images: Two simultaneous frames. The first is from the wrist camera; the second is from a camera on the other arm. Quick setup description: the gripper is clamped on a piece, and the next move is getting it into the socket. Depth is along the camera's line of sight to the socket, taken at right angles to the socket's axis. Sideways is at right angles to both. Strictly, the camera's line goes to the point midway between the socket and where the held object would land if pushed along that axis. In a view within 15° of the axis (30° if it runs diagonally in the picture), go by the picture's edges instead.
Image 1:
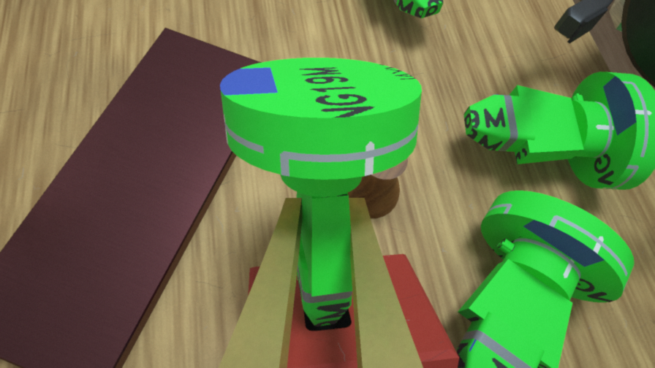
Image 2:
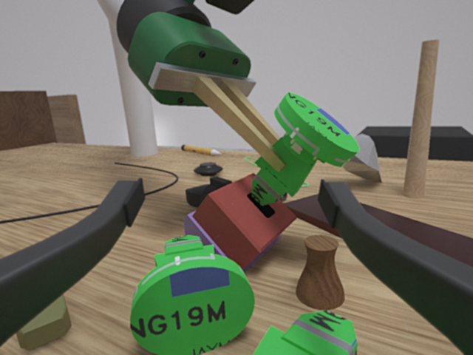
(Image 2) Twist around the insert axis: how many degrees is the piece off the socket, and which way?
3°, counterclockwise
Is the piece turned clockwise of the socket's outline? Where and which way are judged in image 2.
No.
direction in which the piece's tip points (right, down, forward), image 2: [-0.49, 0.68, 0.55]
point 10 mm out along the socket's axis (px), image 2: (269, 194)
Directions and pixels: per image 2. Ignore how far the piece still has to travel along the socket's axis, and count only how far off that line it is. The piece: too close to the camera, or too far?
Too far
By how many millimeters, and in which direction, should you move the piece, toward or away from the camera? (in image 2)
2 mm toward the camera
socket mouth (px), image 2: (261, 204)
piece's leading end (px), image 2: (258, 198)
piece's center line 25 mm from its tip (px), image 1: (321, 241)
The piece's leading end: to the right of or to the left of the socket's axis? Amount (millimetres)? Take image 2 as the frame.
4 mm left
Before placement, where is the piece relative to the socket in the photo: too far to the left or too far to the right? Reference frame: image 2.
It's too far to the left.
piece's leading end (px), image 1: (322, 311)
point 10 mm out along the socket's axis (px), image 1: (324, 276)
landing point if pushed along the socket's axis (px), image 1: (322, 312)
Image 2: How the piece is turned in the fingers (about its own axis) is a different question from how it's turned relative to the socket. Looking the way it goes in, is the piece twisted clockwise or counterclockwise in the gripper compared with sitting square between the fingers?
It's twisted counterclockwise in the gripper.
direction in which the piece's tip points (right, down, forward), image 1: [0.00, 0.89, 0.46]
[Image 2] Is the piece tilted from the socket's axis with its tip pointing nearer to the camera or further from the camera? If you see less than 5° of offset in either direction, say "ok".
ok
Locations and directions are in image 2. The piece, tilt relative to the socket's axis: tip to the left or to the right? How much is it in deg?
2° right
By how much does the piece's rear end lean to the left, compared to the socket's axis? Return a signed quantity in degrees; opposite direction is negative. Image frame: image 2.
+2
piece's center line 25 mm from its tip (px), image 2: (279, 173)
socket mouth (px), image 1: (324, 303)
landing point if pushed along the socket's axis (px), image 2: (258, 199)
